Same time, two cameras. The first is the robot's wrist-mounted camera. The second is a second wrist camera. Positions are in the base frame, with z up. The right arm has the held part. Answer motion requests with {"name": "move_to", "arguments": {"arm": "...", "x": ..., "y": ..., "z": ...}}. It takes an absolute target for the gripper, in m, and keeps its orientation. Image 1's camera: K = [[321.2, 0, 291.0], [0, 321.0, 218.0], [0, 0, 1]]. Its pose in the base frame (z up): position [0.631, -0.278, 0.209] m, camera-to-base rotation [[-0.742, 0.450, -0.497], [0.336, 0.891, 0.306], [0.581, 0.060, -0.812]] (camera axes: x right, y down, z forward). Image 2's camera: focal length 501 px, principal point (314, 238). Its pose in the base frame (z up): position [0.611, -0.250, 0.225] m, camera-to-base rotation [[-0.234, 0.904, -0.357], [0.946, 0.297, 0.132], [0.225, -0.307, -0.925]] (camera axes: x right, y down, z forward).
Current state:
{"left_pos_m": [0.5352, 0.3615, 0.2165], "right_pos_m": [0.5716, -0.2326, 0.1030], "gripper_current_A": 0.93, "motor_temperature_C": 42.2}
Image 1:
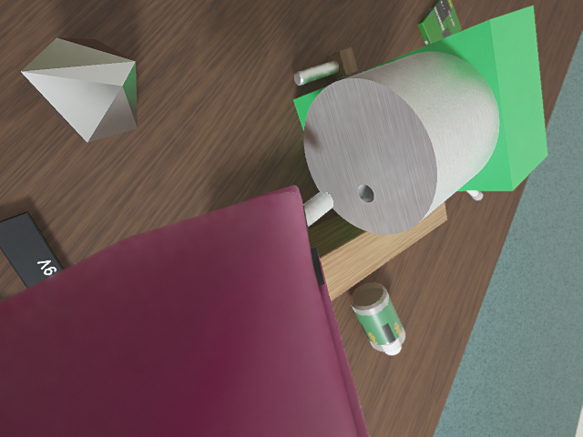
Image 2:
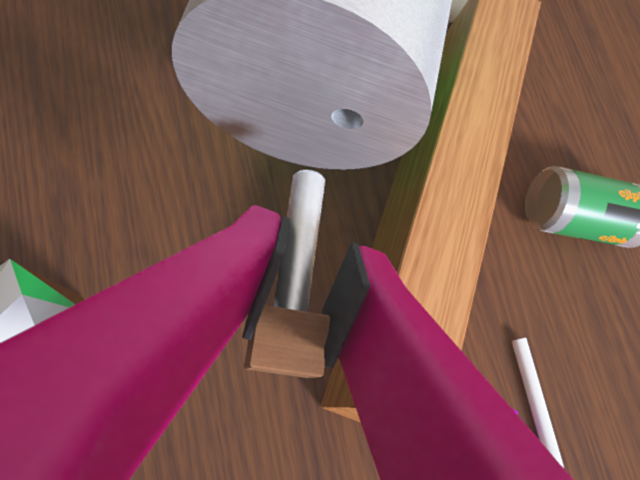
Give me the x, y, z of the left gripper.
[0.5352, 0.3615, 0.2165]
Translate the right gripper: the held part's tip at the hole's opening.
{"name": "move_to", "arguments": {"arm": "right", "x": 0.5549, "y": -0.2274, "z": 0.1087}}
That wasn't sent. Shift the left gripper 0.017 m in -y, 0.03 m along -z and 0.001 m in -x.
{"name": "move_to", "arguments": {"arm": "left", "x": 0.5342, "y": 0.3445, "z": 0.1865}}
